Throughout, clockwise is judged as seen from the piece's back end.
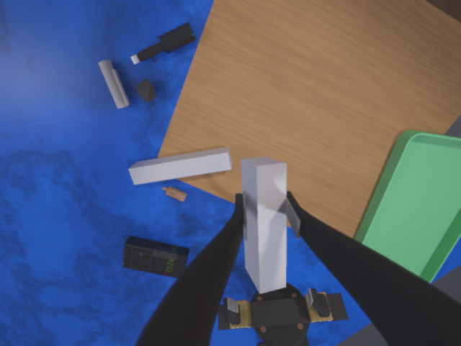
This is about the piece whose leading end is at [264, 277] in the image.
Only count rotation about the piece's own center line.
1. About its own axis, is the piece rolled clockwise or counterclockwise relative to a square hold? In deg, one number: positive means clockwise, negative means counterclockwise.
-18
